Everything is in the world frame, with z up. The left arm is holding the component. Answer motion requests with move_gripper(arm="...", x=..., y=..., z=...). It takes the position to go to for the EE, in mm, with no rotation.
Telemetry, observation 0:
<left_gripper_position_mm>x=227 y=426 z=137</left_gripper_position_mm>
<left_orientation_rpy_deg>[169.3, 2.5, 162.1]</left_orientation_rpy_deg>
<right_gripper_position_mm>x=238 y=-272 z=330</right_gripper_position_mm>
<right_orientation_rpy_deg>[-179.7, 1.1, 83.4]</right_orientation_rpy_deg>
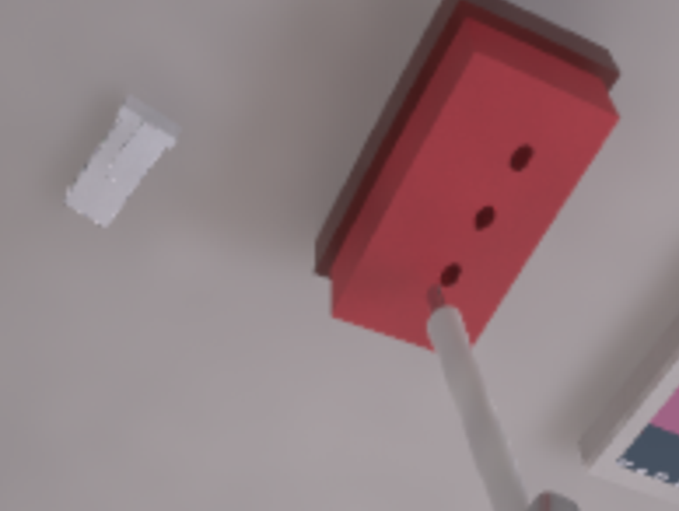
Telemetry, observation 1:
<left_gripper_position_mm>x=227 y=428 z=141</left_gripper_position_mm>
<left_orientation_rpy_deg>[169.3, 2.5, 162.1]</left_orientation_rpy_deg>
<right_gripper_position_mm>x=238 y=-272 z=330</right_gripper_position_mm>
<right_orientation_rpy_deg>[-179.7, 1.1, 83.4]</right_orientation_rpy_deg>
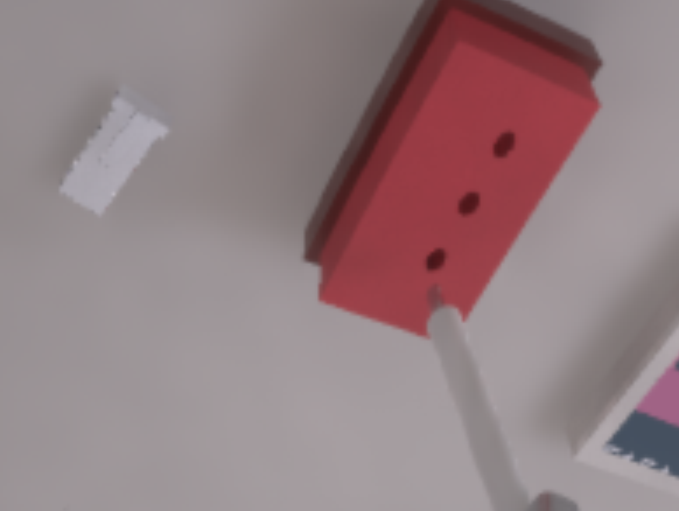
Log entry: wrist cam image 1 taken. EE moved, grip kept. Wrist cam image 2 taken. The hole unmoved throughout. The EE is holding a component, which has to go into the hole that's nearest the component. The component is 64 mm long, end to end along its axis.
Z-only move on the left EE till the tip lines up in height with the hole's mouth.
move_gripper(arm="left", x=227, y=428, z=134)

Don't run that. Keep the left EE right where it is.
move_gripper(arm="left", x=227, y=428, z=141)
